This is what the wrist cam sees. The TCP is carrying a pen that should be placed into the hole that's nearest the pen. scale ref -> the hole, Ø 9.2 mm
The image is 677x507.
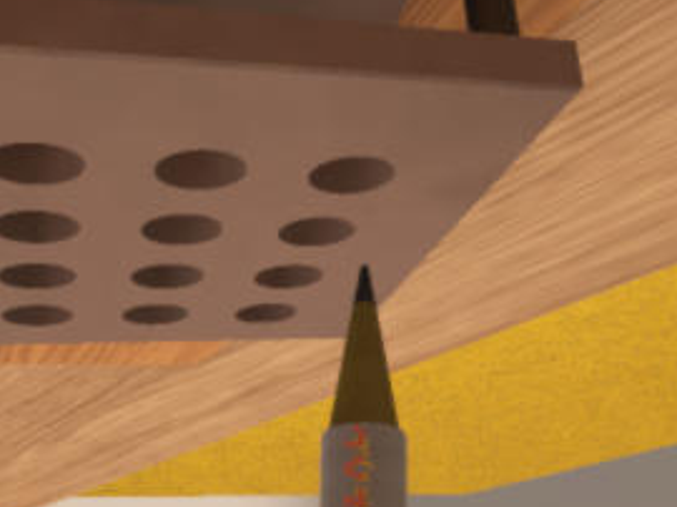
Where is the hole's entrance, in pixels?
(351, 175)
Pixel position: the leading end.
(364, 267)
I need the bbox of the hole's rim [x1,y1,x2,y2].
[308, 156, 395, 193]
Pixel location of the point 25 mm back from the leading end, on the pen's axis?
(363, 499)
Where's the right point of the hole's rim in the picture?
(395, 171)
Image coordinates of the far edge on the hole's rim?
(353, 193)
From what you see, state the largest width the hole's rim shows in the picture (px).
87 px
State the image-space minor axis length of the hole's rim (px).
37 px
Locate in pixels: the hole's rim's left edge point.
(308, 180)
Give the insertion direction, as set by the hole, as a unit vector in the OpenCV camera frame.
[-0.11, -0.95, 0.29]
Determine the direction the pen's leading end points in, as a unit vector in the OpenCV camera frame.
[-0.02, -0.89, 0.46]
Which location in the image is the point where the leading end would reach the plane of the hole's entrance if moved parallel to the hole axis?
(356, 188)
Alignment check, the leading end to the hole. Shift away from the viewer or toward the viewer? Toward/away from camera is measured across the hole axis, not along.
Toward
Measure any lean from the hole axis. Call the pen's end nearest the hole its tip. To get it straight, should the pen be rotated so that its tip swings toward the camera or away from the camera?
Toward the camera
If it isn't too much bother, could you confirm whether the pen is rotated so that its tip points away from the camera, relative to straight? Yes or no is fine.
Yes
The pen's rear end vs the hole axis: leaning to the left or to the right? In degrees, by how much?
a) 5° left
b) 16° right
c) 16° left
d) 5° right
a
